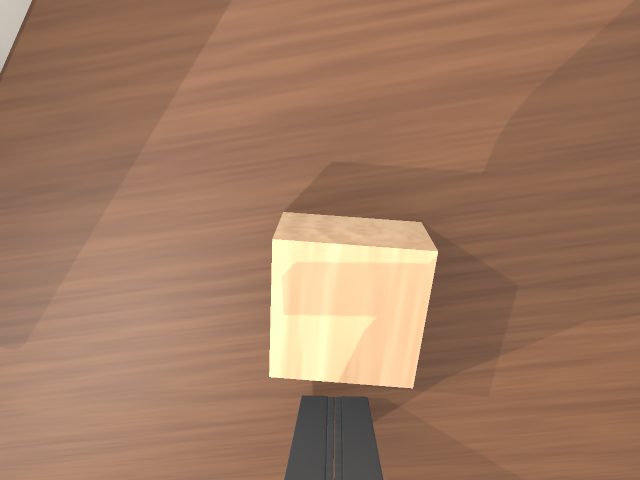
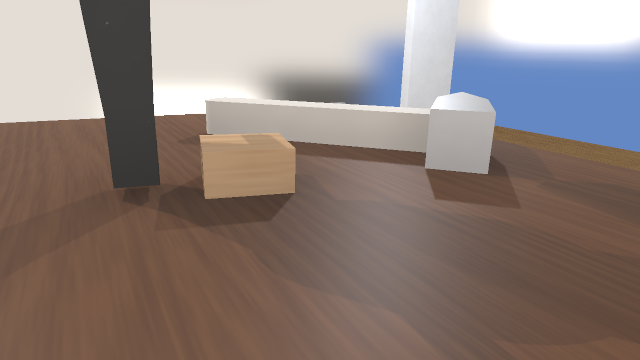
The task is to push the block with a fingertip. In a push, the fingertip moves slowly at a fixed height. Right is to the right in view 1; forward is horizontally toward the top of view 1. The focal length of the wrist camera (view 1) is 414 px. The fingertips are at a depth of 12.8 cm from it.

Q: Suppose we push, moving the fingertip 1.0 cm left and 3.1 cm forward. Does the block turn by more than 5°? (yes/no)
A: yes

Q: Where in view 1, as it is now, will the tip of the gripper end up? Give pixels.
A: [301, 333]

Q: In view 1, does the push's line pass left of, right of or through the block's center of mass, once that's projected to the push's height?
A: Left of it
